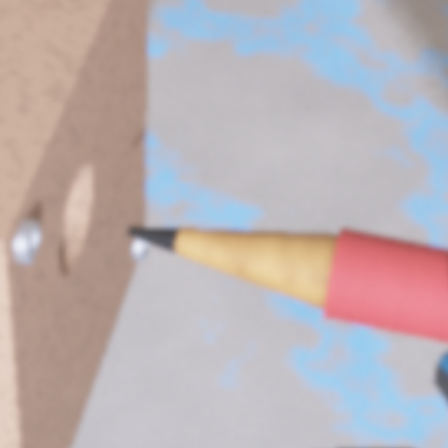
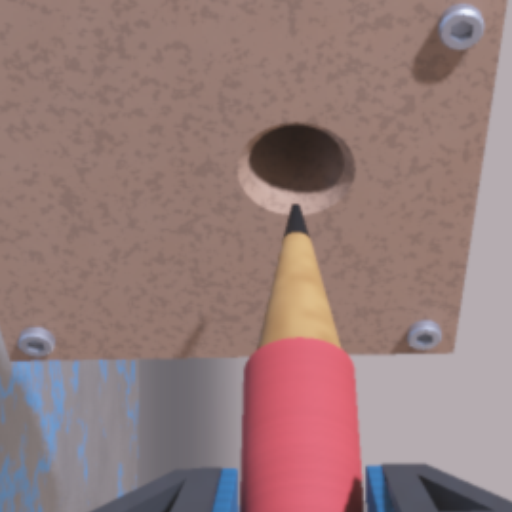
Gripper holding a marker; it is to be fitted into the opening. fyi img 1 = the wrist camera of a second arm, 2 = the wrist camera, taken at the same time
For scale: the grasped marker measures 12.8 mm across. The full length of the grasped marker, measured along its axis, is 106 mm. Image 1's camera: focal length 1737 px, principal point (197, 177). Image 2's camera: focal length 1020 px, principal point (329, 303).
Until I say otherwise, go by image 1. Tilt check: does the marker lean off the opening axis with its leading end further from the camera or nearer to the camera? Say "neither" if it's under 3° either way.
neither
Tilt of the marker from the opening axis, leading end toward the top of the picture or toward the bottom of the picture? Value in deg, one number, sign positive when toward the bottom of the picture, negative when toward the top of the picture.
0
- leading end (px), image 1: (128, 230)
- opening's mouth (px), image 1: (76, 219)
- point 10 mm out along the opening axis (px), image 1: (145, 233)
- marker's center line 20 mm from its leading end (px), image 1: (267, 258)
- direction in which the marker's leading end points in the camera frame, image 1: [-0.97, -0.19, 0.14]
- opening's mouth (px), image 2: (296, 170)
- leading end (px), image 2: (295, 206)
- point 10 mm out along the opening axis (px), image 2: (297, 218)
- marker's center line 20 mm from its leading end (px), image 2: (298, 315)
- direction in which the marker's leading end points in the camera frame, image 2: [-0.04, -0.72, 0.69]
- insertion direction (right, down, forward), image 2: [-0.04, -0.72, 0.69]
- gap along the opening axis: 8 mm
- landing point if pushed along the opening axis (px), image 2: (295, 171)
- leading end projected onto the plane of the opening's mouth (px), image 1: (76, 220)
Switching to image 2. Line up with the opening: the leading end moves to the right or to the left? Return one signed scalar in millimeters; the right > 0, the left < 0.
0
